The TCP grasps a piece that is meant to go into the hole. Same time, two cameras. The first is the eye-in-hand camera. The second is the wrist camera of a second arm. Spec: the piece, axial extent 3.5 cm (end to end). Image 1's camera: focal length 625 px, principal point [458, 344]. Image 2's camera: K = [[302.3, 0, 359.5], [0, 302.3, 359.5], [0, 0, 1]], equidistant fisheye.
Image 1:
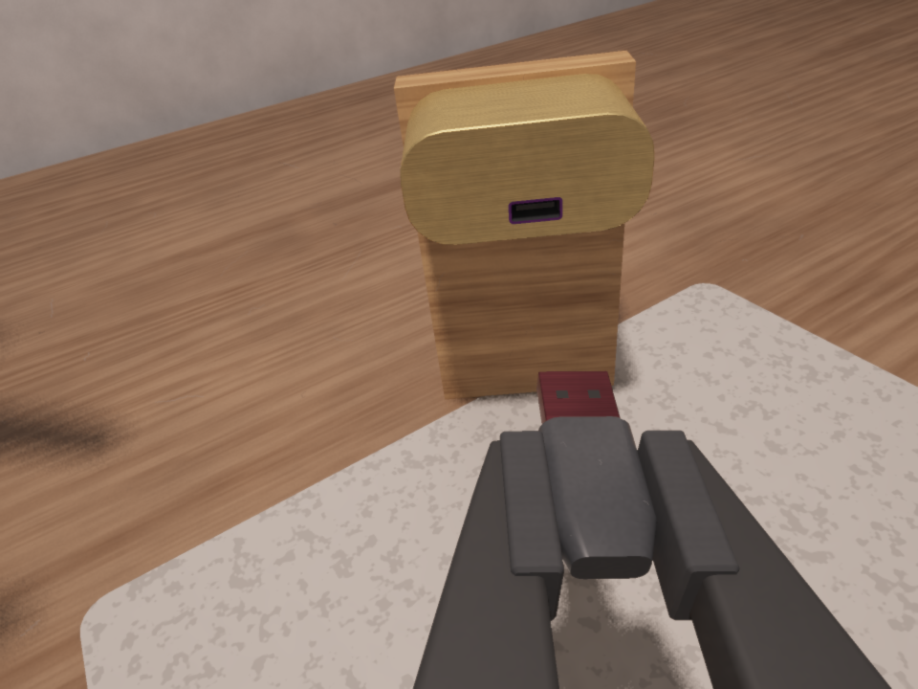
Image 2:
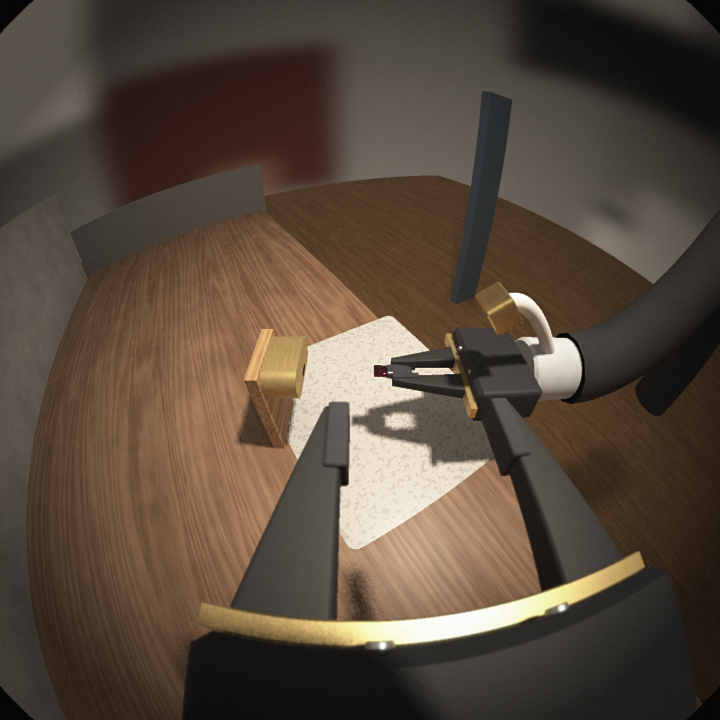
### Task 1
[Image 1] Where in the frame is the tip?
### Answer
[571, 379]

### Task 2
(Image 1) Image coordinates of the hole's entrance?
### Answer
[535, 210]

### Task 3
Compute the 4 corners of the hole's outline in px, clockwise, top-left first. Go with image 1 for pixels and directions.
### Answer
[510, 204], [560, 199], [560, 217], [511, 221]

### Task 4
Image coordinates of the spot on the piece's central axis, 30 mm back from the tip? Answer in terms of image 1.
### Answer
[603, 532]

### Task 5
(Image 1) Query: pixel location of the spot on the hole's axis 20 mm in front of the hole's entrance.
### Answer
[544, 250]

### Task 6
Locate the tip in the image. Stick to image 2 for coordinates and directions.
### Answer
[373, 370]

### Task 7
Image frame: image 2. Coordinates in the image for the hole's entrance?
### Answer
[303, 370]

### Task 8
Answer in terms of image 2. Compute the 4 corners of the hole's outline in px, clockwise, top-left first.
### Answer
[304, 363], [305, 367], [303, 376], [302, 373]

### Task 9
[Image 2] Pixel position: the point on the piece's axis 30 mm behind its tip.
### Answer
[405, 372]

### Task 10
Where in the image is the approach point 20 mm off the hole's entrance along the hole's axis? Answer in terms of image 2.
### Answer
[324, 370]

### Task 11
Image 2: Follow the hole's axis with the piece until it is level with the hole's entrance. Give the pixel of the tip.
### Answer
[303, 370]

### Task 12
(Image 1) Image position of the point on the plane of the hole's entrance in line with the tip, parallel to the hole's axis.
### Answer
[533, 208]

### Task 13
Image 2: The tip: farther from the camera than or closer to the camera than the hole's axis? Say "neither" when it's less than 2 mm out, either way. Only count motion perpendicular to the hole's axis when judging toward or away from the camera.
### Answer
neither

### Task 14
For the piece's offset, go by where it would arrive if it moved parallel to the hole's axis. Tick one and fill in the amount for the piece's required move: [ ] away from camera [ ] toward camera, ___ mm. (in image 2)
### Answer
Away from camera, 0.9 mm

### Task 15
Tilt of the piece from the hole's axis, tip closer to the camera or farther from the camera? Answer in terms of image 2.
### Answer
Closer

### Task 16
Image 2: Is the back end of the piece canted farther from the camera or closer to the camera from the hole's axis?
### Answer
Farther

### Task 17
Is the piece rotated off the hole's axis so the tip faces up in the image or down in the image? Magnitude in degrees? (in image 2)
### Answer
Up, 1.9°

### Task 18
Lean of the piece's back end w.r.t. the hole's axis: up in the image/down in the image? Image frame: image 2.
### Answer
Down

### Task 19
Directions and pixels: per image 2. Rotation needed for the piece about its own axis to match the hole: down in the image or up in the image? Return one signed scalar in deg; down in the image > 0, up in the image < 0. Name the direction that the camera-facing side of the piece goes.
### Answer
6.0

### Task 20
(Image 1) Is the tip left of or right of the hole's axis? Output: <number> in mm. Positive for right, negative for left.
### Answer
-0.4
